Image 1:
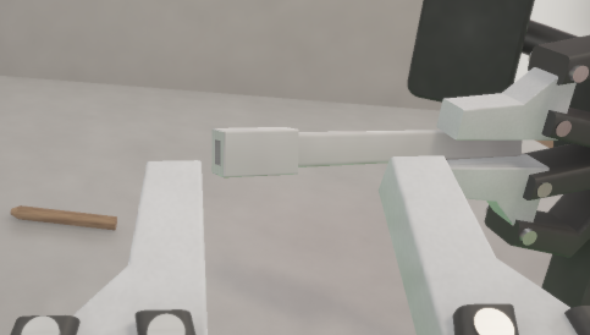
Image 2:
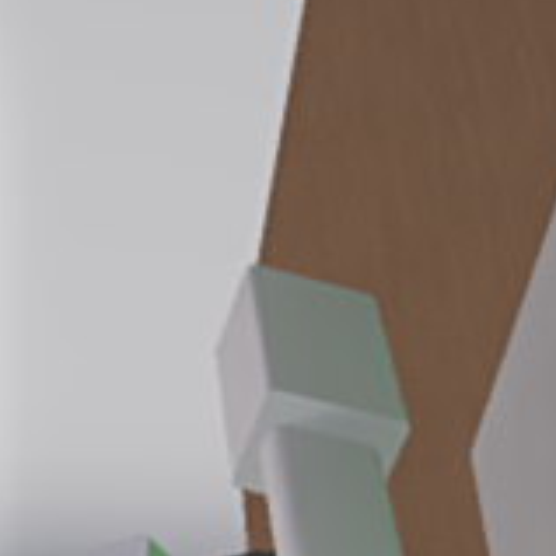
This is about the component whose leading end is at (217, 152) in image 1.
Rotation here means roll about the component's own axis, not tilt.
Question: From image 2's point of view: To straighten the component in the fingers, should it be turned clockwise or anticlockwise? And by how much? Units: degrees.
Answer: anticlockwise, 17.2°
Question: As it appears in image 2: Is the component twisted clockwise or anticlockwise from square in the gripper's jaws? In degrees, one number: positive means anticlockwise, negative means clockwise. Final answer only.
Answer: -17.2
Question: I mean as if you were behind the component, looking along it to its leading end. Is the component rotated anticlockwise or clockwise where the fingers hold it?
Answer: clockwise
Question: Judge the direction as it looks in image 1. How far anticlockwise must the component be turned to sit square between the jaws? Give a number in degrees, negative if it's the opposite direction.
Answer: -17.2
